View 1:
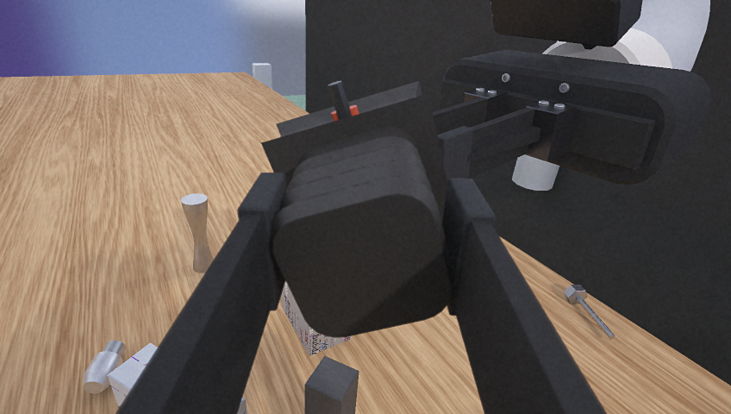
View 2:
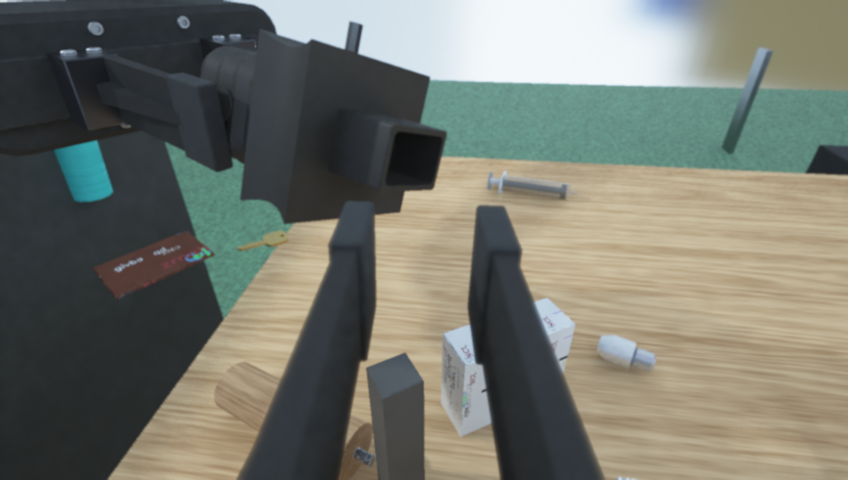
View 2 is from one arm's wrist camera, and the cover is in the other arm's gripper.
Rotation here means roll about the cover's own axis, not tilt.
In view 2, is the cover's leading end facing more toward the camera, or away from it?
toward
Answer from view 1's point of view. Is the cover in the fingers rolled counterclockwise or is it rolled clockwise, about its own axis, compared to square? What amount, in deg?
counterclockwise, 18°
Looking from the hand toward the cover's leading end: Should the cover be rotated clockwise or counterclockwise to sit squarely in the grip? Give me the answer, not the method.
clockwise
